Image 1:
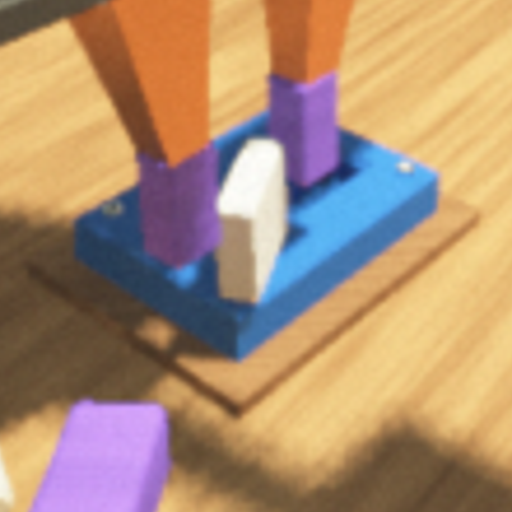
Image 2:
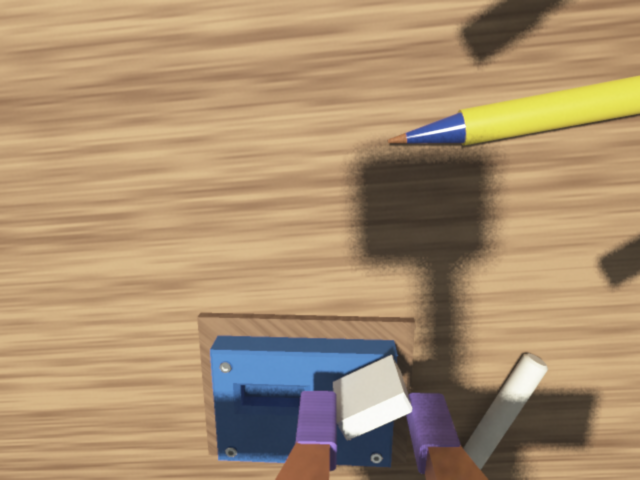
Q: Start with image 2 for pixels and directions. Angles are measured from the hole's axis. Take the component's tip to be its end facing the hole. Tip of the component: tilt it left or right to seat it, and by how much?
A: Right by 4°
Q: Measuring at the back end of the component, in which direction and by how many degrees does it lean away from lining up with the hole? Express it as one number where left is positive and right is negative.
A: -4°
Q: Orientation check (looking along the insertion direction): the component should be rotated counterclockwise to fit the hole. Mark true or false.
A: False
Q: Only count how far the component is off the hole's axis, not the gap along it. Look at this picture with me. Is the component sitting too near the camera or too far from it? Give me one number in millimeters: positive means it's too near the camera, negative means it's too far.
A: +15.2 mm
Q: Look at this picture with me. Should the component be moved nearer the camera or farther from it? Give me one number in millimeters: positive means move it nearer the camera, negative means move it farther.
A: -15.2 mm
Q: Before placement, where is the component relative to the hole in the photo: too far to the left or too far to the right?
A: It's too far to the right.
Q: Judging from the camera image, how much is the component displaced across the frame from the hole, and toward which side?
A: 30.5 mm toward the right
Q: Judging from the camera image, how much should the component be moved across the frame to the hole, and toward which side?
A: 30.5 mm toward the left
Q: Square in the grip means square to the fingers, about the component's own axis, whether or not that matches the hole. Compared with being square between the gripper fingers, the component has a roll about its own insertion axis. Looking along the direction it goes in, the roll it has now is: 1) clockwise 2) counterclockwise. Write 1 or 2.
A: 2
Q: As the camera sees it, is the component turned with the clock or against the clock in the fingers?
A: against
